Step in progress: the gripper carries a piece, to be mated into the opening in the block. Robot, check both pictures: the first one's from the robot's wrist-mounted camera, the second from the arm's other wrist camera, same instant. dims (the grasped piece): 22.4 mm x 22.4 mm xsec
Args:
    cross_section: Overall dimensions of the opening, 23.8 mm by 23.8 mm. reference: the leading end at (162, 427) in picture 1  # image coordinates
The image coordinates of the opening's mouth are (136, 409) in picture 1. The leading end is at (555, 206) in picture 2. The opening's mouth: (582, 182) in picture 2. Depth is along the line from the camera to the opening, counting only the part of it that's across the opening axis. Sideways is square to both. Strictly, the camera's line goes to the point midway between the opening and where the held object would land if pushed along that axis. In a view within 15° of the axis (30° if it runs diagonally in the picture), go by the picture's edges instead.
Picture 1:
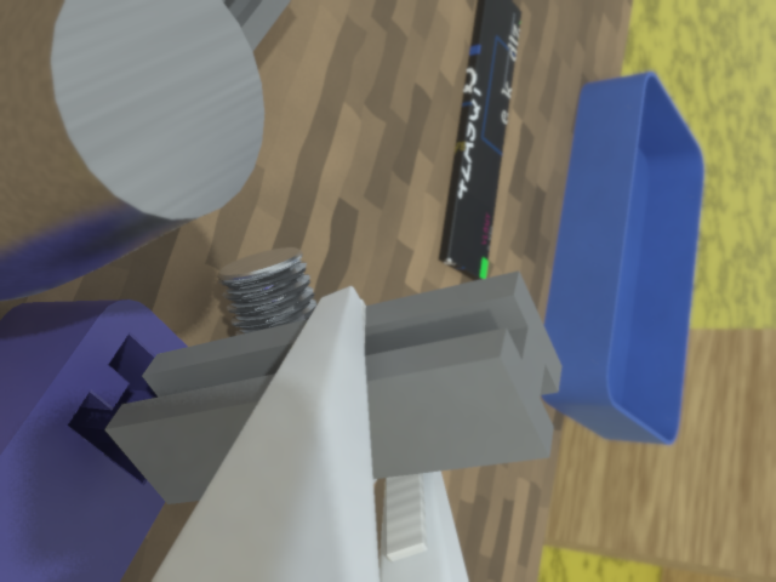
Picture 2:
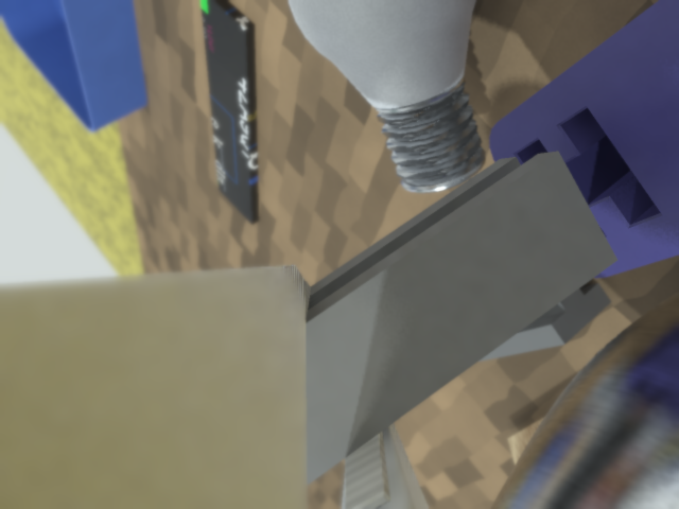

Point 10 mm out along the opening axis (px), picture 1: (165, 412)
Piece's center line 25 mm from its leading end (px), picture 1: (257, 411)
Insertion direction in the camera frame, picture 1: [-0.79, 0.02, 0.61]
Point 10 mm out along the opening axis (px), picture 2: (550, 206)
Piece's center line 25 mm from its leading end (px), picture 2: (449, 279)
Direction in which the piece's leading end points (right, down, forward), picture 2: [0.82, -0.55, 0.16]
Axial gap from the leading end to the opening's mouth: 12 mm
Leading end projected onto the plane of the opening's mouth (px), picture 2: (594, 175)
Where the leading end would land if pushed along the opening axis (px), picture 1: (127, 423)
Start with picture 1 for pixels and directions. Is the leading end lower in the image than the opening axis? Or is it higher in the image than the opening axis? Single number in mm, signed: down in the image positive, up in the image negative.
3
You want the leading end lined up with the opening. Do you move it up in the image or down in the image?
Up
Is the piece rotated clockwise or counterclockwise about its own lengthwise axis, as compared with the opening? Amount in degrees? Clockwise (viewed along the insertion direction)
11° clockwise
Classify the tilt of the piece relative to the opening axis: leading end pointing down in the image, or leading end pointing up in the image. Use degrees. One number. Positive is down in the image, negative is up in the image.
12
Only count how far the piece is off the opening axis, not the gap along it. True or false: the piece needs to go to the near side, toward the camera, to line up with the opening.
False
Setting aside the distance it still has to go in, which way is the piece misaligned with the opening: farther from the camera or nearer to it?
Nearer
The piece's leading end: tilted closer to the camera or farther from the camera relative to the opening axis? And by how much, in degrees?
8° closer
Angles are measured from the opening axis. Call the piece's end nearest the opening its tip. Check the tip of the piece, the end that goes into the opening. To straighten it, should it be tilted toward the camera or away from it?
Away from it
